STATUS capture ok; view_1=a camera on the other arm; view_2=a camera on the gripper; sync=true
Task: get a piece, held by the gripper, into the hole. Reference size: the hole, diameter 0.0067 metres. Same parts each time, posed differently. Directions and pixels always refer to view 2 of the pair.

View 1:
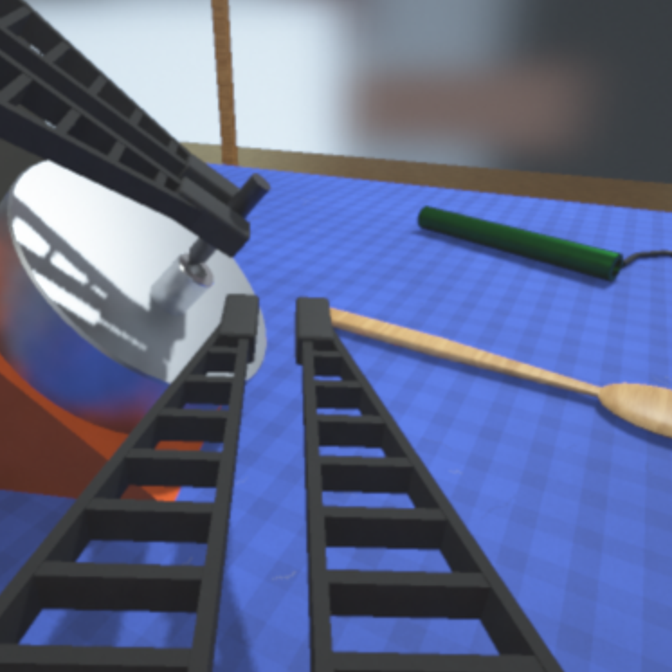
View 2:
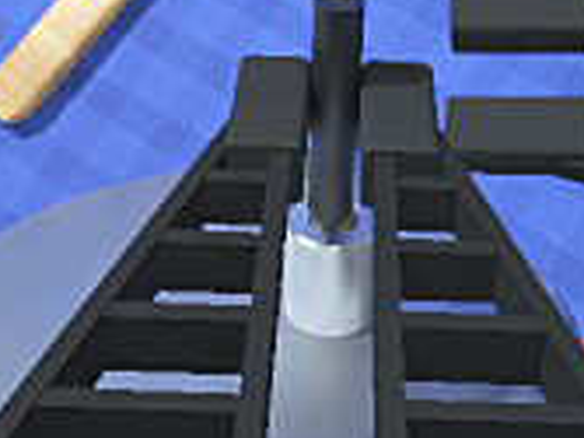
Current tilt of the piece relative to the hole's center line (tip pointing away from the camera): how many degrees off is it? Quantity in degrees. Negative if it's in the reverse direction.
+3
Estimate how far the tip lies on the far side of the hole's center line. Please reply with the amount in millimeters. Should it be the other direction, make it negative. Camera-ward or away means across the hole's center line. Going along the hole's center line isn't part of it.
-2.4
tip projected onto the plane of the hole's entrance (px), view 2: [329, 230]
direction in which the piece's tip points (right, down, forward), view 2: [-0.05, 0.88, 0.47]

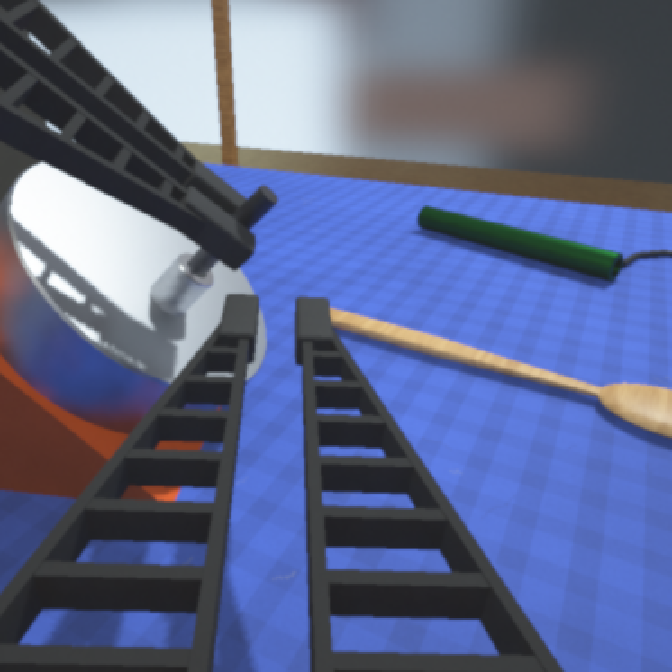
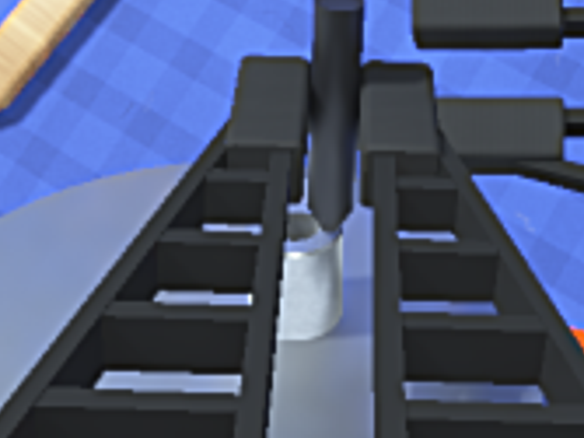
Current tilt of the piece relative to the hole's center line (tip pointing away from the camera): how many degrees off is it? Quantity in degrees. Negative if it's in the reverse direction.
0
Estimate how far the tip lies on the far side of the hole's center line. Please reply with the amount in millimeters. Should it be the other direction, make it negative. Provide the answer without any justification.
-2.1
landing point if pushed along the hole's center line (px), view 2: [329, 235]
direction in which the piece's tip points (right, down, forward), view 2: [-0.05, 0.88, 0.47]

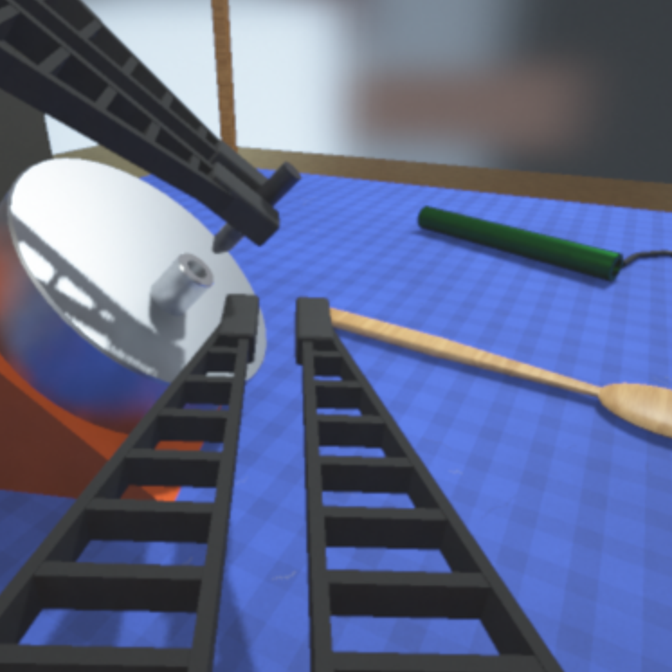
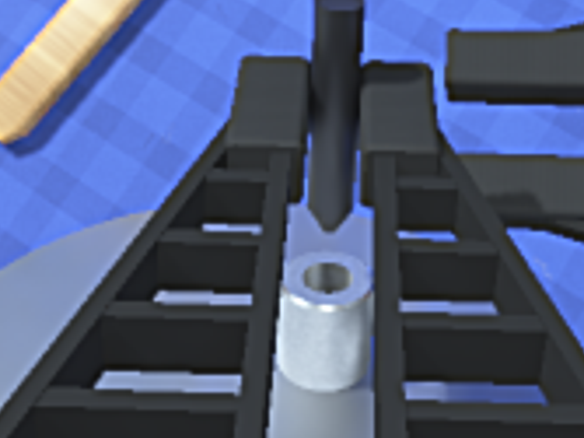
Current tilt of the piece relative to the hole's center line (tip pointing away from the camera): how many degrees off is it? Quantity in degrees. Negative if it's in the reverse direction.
0
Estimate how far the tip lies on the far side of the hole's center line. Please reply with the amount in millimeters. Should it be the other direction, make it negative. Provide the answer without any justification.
0.0
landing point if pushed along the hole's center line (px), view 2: [327, 277]
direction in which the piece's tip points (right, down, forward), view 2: [-0.05, 0.88, 0.47]

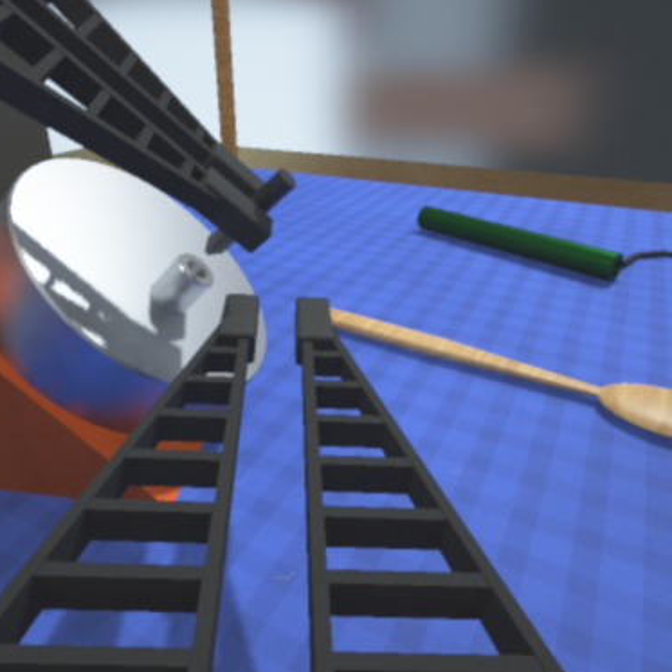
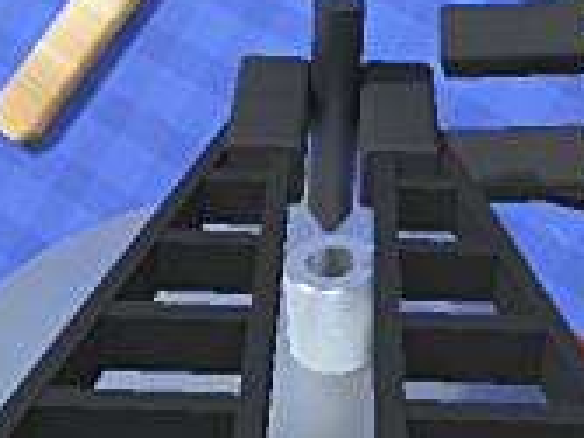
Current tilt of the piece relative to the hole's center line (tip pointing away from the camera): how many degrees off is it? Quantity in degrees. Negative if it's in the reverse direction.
-1
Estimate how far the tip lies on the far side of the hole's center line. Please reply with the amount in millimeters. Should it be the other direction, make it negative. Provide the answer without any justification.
-1.2
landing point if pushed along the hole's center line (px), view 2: [331, 267]
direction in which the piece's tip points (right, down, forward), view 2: [-0.05, 0.88, 0.47]

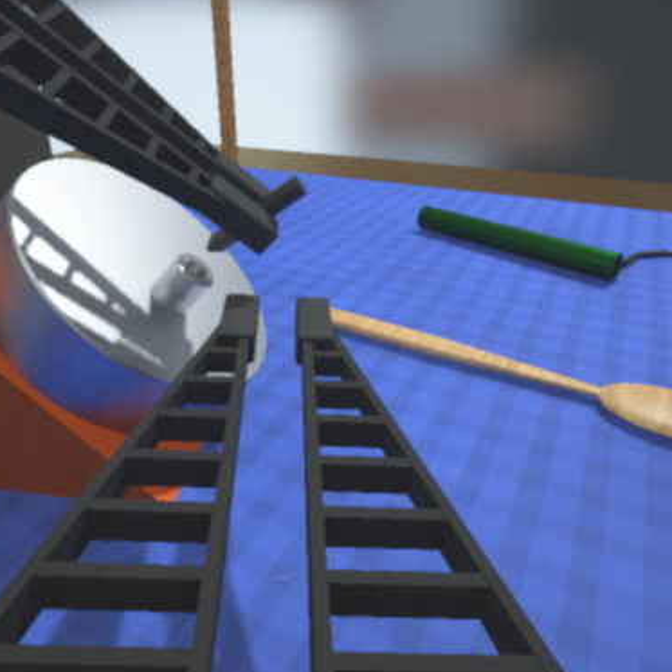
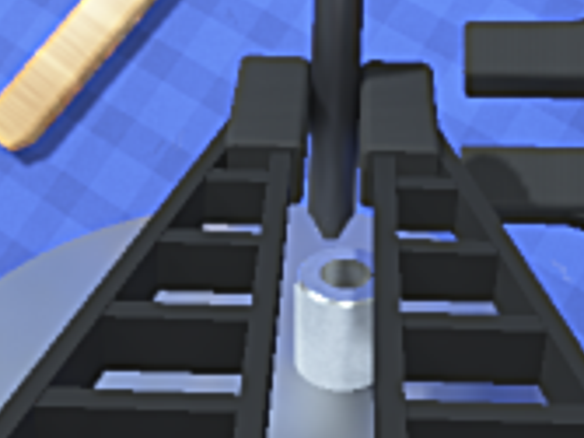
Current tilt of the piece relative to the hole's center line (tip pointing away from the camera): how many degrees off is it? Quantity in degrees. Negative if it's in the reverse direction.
-11
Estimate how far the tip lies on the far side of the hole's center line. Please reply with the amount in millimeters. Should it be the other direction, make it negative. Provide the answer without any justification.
-1.0
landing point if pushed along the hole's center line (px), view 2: [329, 277]
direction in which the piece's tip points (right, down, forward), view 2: [-0.04, 0.96, 0.28]

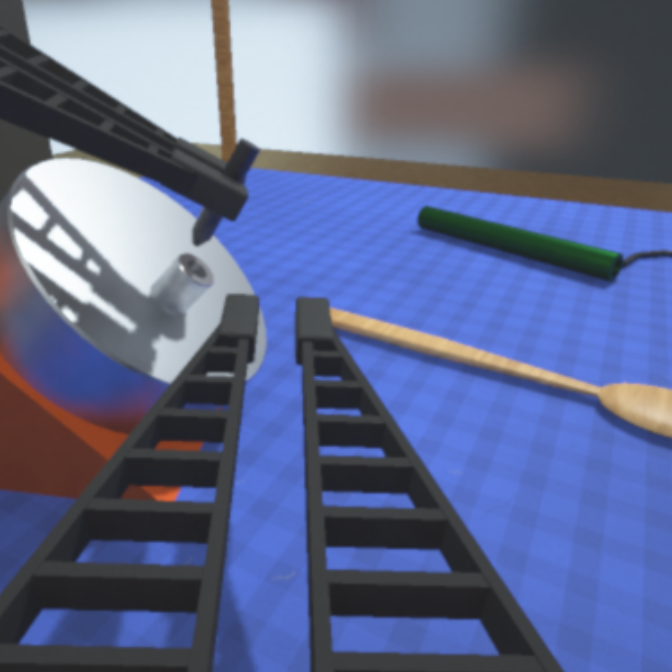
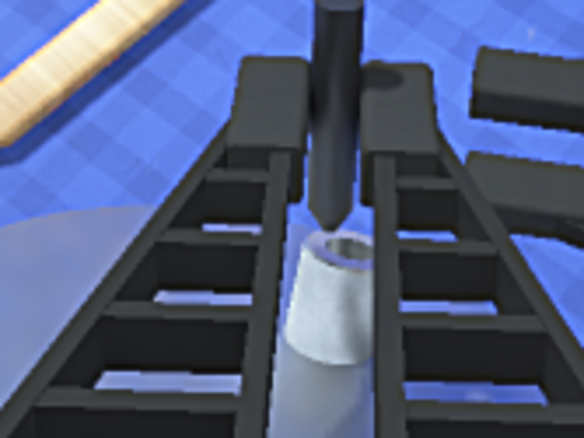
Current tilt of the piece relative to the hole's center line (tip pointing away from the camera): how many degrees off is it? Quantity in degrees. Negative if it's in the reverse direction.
+12
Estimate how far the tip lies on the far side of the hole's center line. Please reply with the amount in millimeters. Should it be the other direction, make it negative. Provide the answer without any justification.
-4.5
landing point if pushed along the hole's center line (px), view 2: [323, 257]
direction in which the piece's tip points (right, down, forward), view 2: [-0.05, 0.88, 0.47]
